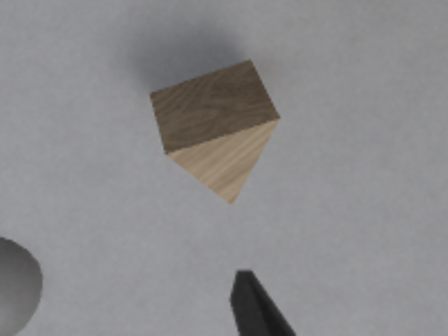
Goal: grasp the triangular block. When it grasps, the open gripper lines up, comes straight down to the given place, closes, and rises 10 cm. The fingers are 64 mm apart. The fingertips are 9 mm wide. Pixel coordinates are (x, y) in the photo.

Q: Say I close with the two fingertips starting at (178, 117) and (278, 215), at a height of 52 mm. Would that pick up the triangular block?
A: No.
